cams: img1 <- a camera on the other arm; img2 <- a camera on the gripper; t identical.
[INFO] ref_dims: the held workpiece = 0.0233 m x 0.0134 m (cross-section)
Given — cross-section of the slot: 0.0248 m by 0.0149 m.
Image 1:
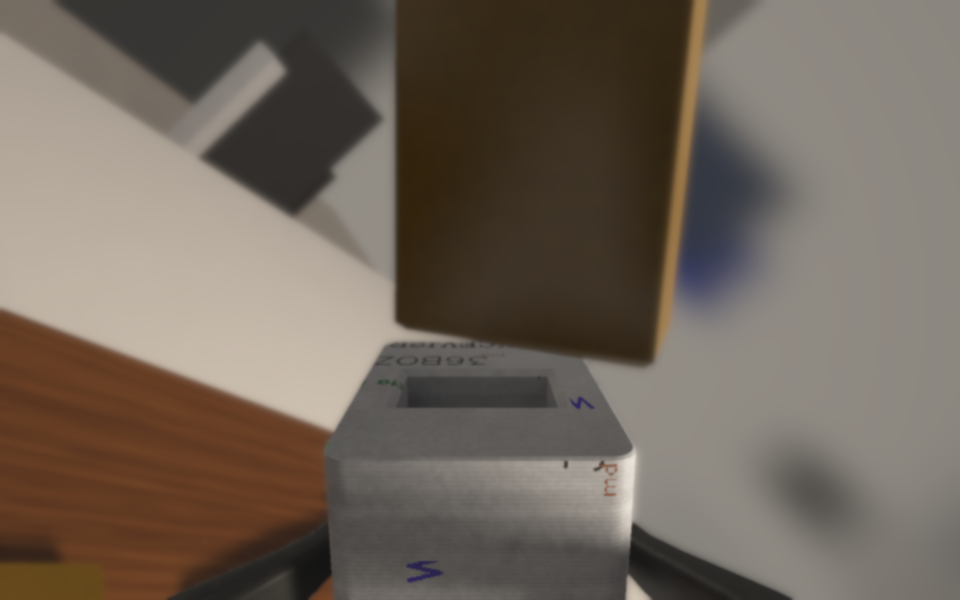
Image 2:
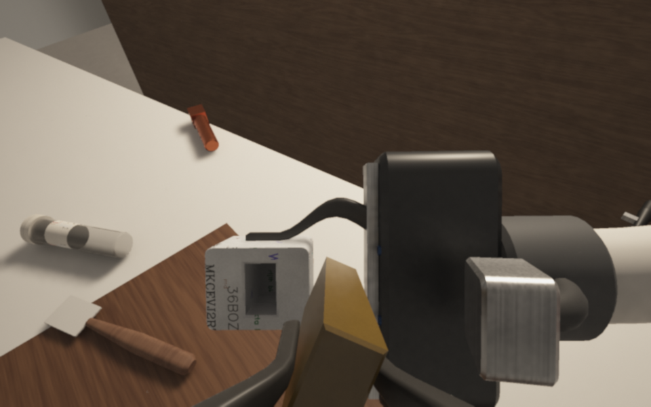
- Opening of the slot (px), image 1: [477, 386]
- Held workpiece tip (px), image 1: [535, 331]
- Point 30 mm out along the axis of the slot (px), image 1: [476, 199]
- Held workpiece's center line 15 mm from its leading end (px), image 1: [545, 171]
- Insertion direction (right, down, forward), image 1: [0.00, 0.98, 0.21]
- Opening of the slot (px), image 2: [260, 289]
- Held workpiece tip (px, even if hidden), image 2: [330, 287]
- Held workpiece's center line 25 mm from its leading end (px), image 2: [330, 304]
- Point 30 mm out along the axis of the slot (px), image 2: [245, 311]
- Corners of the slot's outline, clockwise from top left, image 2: [243, 263], [275, 263], [276, 315], [244, 315]
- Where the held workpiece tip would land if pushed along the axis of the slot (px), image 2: [330, 277]
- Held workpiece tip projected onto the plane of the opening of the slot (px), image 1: [531, 504]

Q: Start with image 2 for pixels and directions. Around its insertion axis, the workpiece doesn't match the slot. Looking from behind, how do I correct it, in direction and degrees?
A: Counter-clockwise by 24°

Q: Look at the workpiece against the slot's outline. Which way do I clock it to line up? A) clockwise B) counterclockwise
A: B

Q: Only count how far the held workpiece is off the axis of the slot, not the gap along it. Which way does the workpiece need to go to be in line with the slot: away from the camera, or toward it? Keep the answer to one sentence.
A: It needs to go away from the camera.

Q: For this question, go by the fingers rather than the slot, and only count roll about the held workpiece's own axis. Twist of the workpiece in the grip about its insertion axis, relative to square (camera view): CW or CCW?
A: CW

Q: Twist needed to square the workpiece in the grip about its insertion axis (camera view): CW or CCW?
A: CCW

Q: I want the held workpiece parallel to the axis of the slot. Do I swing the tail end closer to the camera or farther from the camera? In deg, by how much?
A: 2° farther

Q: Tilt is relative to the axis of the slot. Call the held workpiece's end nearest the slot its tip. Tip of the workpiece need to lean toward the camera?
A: Yes

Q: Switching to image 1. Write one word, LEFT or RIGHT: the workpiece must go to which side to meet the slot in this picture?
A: LEFT

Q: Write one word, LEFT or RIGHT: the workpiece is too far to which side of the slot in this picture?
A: RIGHT
